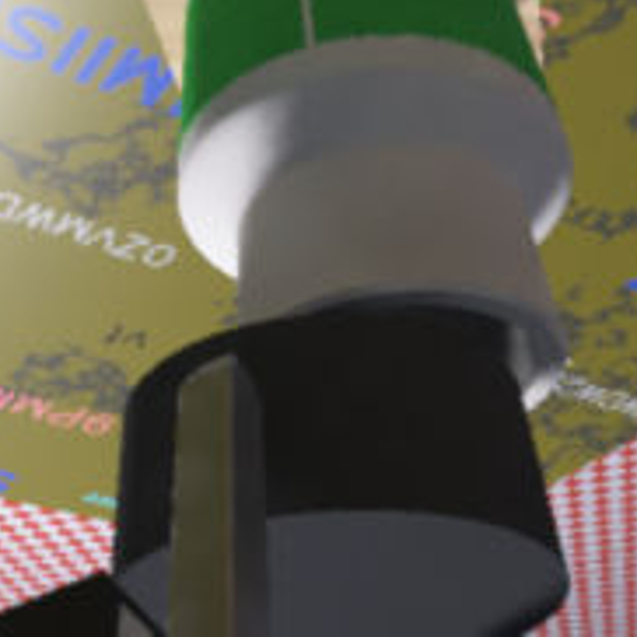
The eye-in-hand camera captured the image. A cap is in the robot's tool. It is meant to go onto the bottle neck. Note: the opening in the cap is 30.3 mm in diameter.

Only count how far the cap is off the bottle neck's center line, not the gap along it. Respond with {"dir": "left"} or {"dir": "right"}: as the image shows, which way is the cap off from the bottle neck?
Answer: {"dir": "left"}
